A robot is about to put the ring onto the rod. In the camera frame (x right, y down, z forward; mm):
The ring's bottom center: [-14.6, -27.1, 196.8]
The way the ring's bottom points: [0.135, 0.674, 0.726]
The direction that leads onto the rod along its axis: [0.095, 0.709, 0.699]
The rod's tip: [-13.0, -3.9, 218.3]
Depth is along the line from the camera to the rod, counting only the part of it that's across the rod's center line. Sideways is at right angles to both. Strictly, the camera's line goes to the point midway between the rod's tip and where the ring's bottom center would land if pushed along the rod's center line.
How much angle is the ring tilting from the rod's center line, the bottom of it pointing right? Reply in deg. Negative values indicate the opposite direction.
+3
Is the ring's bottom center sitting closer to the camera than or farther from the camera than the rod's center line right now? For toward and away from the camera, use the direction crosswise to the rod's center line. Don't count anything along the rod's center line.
Farther
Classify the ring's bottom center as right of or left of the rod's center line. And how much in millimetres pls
Right, 1.6 mm
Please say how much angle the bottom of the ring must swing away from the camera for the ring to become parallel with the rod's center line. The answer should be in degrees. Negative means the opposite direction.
-2
